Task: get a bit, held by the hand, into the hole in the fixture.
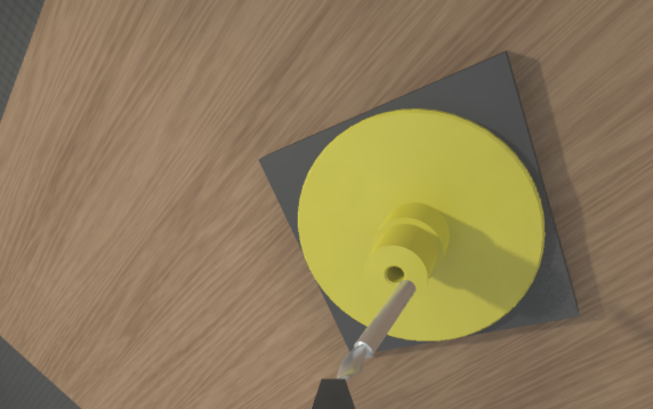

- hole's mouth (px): (394, 275)
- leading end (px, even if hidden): (408, 286)
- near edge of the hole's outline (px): (398, 268)
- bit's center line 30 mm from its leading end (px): (361, 353)
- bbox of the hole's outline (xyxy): [385, 267, 403, 283]
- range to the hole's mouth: 14.6 cm
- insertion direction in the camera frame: [0.33, -0.46, 0.82]
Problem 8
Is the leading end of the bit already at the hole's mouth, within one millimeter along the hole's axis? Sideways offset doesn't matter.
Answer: no
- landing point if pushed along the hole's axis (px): (413, 274)
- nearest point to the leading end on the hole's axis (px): (389, 287)
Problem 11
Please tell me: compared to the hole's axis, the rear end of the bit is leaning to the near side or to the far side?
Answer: far side
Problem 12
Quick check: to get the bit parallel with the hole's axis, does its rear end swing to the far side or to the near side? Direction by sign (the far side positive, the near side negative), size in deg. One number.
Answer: -9
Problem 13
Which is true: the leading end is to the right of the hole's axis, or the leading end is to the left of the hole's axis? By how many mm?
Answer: right, 5 mm
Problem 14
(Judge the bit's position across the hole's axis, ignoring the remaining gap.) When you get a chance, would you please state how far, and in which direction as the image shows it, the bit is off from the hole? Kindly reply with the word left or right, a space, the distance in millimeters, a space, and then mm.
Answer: right 5 mm
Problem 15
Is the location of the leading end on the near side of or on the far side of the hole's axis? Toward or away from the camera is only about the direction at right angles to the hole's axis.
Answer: near side
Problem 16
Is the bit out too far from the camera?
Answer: No
